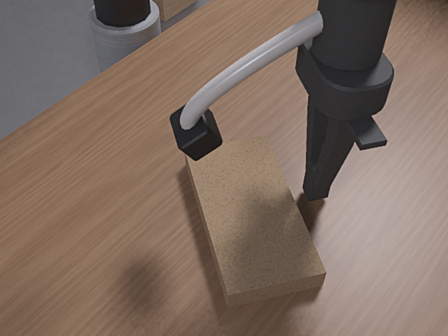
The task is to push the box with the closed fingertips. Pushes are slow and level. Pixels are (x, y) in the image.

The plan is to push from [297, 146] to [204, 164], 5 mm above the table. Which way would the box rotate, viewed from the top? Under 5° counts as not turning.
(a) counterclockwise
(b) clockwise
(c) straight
a
